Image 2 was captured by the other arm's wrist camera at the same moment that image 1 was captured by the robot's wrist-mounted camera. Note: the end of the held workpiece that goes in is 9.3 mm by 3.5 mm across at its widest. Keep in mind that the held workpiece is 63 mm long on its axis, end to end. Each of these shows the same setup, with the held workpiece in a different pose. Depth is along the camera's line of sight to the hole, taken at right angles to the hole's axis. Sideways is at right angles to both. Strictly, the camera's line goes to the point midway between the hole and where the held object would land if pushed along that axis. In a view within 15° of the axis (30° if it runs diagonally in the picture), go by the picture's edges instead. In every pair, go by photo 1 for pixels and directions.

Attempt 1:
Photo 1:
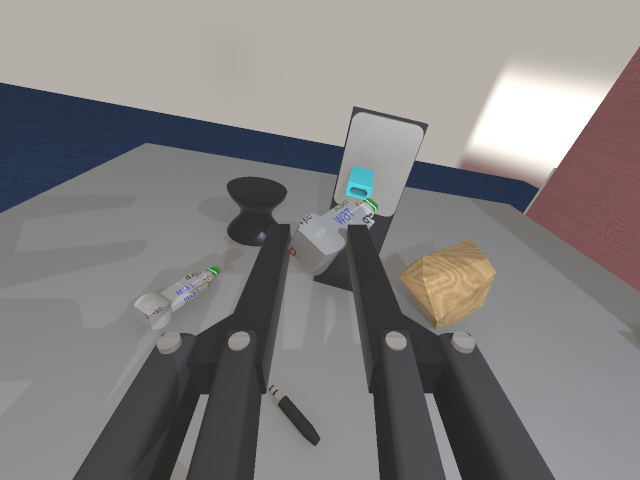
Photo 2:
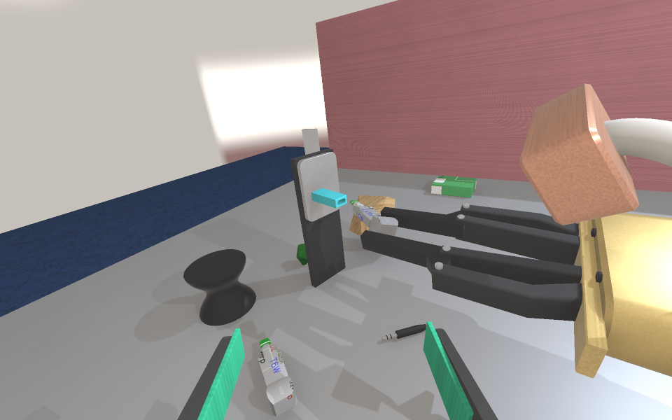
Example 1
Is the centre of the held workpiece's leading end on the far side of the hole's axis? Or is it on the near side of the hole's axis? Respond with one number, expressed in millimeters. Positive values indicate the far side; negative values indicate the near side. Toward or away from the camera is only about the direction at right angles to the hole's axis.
3
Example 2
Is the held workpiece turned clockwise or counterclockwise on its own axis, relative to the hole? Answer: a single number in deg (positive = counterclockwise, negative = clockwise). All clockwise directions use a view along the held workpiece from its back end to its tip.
-18
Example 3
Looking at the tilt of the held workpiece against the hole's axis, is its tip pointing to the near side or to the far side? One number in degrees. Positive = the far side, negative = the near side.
1
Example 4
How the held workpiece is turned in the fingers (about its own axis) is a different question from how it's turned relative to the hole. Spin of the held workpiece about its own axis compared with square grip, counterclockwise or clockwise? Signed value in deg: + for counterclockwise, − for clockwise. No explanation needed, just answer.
-29
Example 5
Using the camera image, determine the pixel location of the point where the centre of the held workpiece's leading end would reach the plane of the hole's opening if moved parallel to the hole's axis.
[373, 199]
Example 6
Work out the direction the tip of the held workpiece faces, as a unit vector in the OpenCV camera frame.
[0.55, -0.39, 0.74]

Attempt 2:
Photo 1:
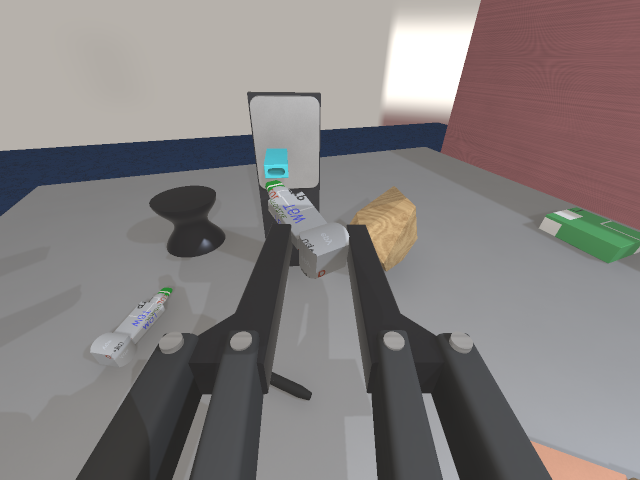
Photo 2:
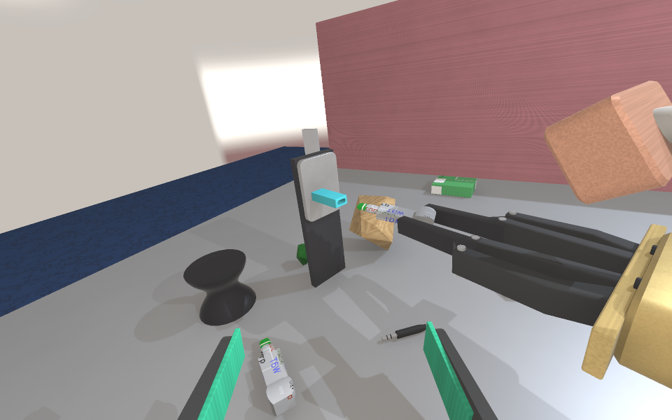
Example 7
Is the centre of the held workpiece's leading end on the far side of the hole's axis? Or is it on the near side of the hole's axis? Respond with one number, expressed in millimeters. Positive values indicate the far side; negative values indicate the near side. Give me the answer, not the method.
-2
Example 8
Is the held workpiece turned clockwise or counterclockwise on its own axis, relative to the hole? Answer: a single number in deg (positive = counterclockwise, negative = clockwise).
0
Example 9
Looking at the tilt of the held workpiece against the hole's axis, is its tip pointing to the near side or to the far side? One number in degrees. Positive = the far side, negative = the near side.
-6
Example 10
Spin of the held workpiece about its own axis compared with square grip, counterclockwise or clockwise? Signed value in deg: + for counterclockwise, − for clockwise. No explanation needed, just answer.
-3
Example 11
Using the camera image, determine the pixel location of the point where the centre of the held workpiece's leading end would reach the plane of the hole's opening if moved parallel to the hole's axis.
[273, 168]
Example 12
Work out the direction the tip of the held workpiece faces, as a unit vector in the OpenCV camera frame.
[-0.50, -0.61, 0.62]

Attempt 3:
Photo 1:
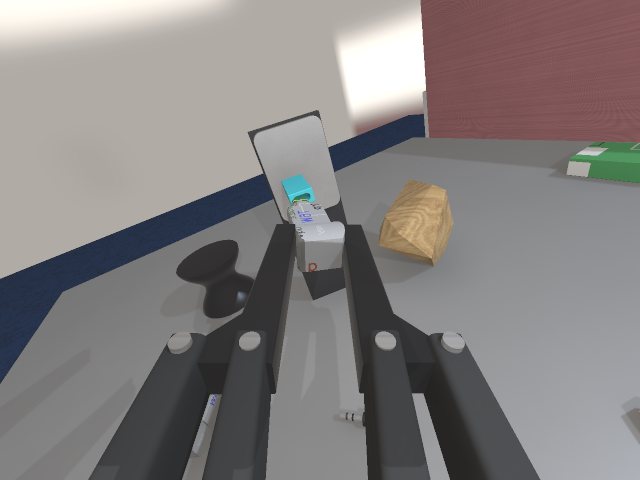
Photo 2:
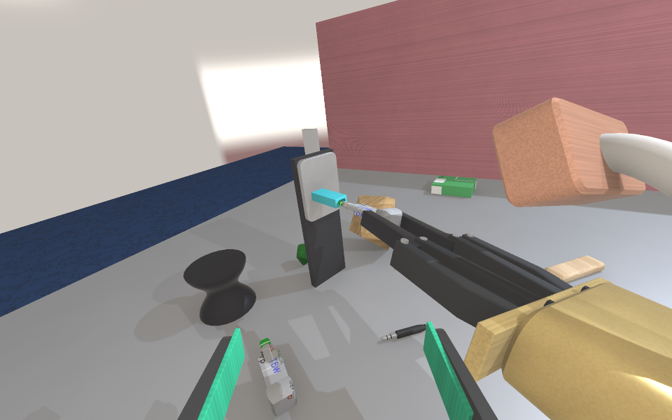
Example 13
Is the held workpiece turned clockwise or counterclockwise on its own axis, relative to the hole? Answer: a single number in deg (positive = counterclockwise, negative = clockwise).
-16
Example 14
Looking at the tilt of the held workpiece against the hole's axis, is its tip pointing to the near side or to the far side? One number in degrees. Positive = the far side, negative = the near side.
0
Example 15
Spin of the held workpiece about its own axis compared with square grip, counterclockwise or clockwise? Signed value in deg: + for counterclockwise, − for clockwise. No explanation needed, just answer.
0
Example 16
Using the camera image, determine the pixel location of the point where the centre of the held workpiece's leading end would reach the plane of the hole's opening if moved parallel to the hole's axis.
[299, 199]
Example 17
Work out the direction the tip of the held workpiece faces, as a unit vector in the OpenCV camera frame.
[-0.23, -0.44, 0.87]

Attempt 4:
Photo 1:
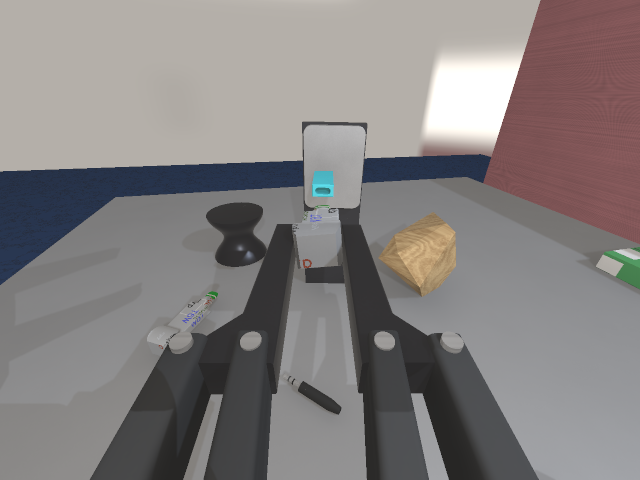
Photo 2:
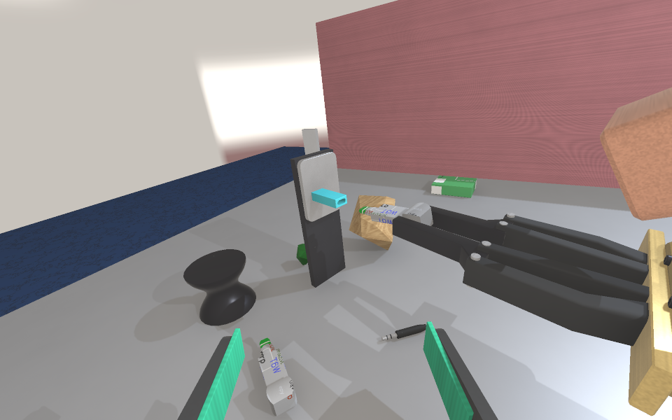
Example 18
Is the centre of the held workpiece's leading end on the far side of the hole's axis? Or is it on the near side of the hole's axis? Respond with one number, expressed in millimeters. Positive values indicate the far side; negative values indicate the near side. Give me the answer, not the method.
2
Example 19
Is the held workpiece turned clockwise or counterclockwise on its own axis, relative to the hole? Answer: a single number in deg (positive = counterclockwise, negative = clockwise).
7
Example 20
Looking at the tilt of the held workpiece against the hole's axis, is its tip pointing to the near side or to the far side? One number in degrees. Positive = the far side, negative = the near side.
7
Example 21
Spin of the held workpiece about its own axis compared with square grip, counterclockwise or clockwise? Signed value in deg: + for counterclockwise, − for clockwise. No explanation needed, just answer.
6
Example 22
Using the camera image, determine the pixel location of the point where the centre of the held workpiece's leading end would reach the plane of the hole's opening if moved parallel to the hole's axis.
[323, 193]
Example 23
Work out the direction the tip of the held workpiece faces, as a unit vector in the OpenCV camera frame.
[0.02, -0.36, 0.93]

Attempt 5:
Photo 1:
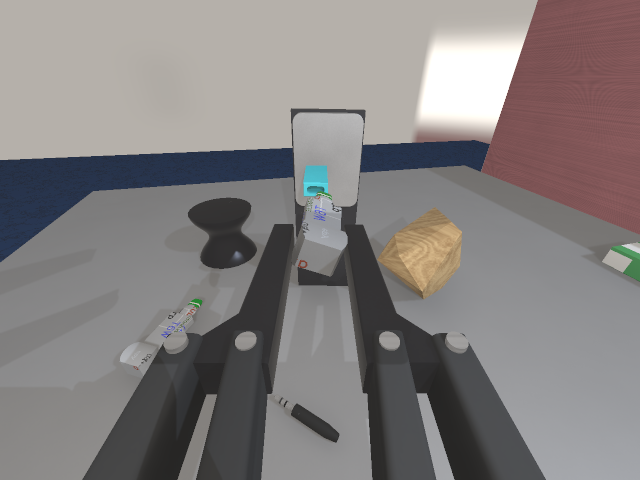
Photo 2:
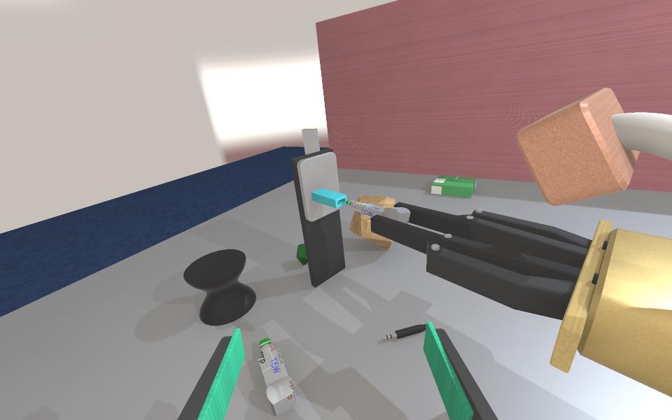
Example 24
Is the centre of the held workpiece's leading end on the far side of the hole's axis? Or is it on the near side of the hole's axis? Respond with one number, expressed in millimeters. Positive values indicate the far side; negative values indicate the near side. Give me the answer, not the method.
1
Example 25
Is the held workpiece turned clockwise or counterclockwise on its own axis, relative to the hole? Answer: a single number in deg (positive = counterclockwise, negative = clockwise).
-18
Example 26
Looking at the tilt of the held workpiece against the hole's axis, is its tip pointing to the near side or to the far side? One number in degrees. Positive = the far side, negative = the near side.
0
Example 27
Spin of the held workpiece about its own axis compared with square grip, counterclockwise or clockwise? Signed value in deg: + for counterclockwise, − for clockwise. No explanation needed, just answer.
-18
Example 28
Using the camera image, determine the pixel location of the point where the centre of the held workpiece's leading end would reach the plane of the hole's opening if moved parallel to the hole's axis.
[324, 192]
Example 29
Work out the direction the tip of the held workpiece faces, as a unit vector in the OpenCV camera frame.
[0.04, -0.51, 0.86]

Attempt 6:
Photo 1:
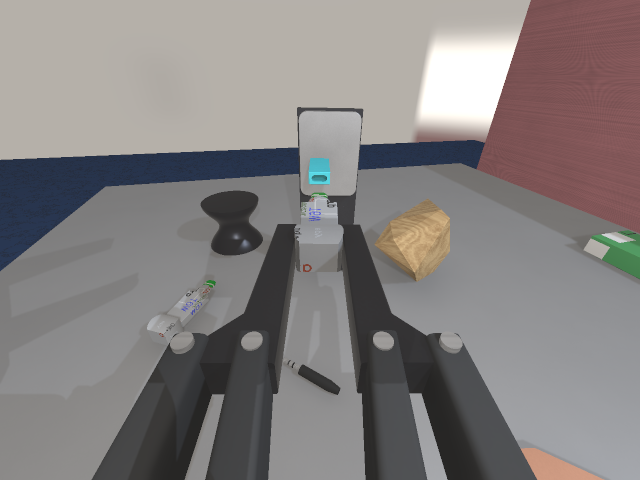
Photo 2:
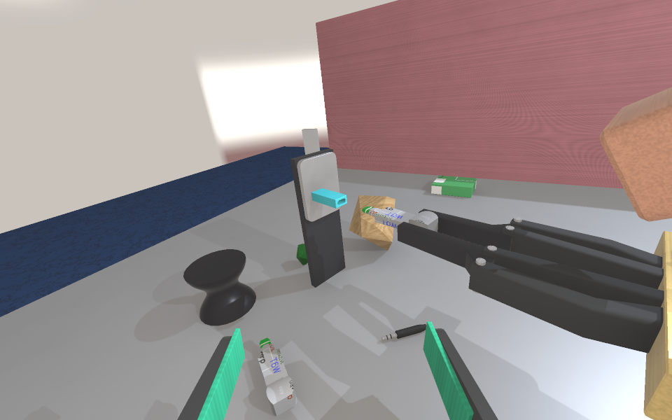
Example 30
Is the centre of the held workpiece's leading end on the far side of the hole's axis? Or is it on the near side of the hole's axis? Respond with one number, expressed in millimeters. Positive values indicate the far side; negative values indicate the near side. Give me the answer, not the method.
0
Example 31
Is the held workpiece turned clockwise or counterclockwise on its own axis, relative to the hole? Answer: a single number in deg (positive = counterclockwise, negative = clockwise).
0
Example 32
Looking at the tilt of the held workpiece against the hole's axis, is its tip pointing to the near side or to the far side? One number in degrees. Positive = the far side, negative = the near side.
0
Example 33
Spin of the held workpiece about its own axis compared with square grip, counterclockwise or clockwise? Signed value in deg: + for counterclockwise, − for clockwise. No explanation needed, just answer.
0
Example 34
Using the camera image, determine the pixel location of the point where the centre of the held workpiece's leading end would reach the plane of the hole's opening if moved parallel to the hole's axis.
[319, 178]
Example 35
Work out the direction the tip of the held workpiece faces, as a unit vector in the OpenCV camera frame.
[-0.01, -0.51, 0.86]
